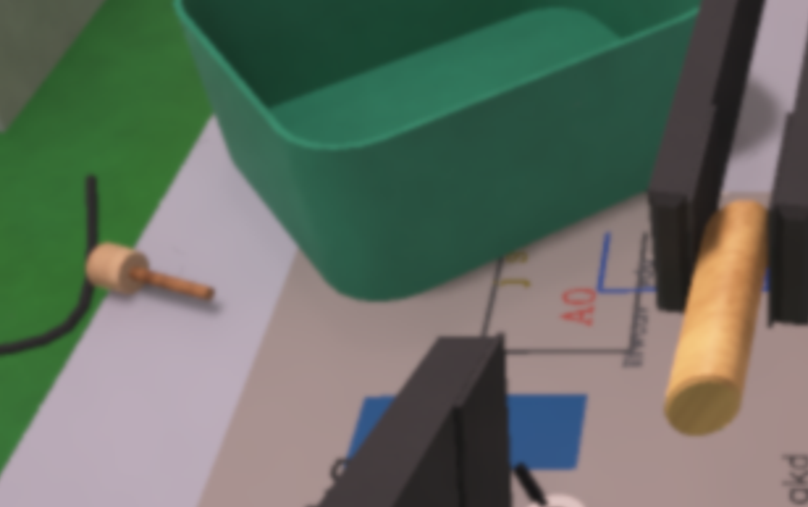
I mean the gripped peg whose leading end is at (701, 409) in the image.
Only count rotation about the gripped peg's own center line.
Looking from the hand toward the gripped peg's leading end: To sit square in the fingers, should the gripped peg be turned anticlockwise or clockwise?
Clockwise
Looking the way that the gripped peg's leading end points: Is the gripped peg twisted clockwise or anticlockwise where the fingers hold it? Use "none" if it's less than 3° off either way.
Anticlockwise
